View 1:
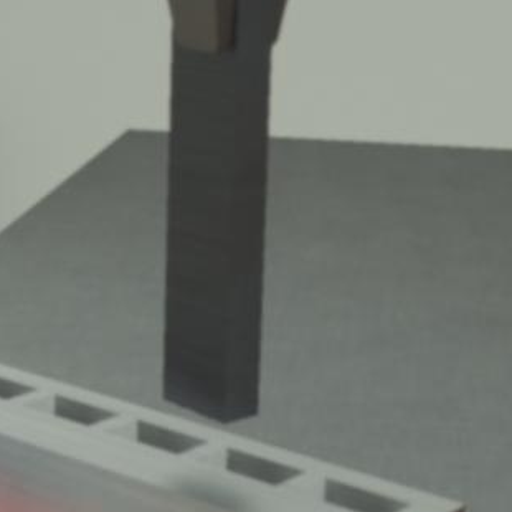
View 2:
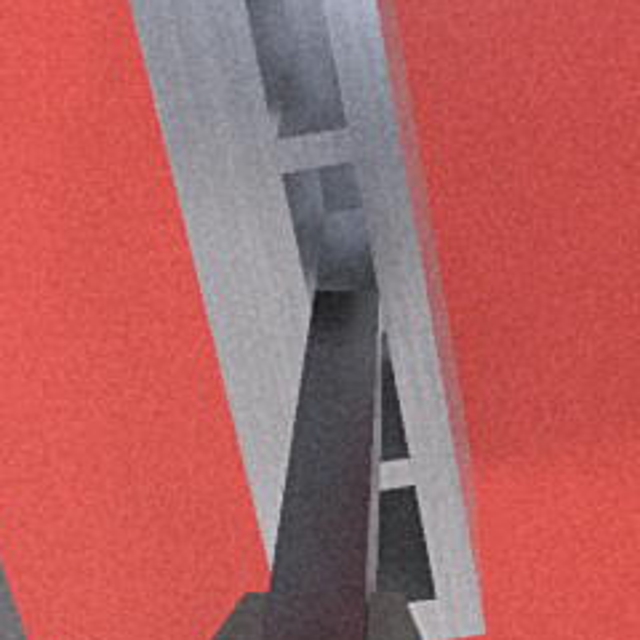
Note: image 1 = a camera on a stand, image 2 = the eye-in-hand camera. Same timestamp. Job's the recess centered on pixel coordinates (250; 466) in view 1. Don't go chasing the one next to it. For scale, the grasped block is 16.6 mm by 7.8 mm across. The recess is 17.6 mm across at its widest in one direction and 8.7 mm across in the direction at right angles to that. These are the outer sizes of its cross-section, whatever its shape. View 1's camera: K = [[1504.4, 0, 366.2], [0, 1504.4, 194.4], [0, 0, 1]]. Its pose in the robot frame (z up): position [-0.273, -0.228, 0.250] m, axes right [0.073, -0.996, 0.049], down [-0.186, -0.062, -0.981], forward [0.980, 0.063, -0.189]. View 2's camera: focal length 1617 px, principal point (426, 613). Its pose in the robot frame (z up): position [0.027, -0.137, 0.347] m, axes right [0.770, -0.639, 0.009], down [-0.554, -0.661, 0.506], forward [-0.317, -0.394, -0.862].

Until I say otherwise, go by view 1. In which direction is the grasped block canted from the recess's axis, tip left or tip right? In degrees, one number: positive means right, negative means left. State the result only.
0

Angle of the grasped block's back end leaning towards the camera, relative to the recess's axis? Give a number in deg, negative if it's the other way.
0

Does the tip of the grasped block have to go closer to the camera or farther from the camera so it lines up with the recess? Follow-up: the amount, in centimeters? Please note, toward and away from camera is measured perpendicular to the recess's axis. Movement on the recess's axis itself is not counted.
Closer, 0.6 cm

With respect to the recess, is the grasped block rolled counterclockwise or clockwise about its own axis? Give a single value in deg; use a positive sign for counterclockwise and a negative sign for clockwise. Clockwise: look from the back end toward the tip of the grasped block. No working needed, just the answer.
-10
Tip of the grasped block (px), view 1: (209, 408)
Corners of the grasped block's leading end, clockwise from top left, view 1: (162, 400), (196, 391), (258, 416), (224, 426)
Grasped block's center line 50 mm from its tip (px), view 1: (218, 124)
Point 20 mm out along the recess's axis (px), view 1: (254, 354)
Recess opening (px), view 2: (364, 401)
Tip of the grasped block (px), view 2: (348, 356)
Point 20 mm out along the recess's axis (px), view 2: (360, 468)
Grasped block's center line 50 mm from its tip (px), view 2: (331, 553)
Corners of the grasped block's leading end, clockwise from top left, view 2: (314, 290), (380, 290), (382, 420), (318, 420)
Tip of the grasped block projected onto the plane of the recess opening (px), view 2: (350, 332)
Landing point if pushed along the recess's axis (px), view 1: (208, 452)

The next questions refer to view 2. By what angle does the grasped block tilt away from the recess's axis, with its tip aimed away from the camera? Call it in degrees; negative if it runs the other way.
0
